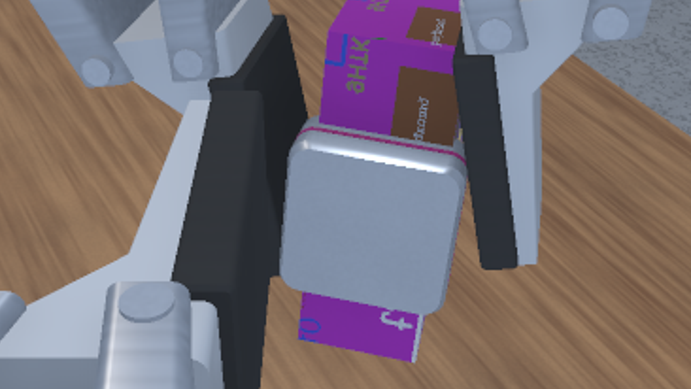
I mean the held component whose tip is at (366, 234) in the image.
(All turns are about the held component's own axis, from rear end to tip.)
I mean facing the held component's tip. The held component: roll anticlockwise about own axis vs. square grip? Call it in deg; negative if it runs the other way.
-16

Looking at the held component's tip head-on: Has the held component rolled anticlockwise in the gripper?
no
